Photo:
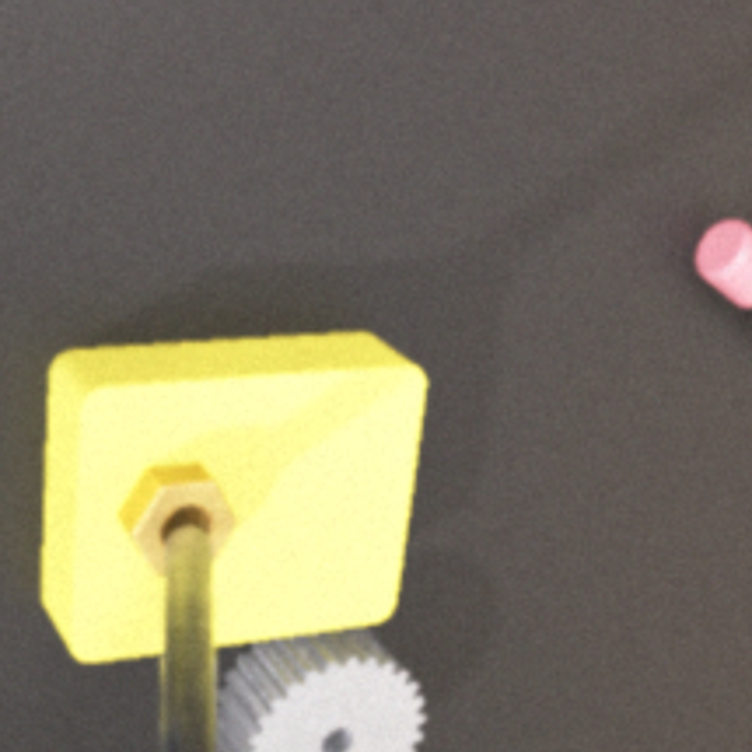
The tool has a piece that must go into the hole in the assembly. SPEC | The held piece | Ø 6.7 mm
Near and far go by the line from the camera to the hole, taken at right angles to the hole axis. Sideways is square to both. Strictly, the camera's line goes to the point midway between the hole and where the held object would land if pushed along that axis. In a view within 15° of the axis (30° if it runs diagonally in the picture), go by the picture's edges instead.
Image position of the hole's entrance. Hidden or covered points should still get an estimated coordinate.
[187, 530]
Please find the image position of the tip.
[188, 547]
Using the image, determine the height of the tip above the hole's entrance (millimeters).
3 mm
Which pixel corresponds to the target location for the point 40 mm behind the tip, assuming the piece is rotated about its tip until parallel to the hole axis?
[308, 697]
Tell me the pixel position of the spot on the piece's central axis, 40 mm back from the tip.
[188, 715]
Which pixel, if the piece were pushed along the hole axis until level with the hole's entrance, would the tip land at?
[180, 537]
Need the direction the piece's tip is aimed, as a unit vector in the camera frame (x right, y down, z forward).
[0.00, -0.41, 0.91]
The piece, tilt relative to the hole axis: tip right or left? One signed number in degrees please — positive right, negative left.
+18
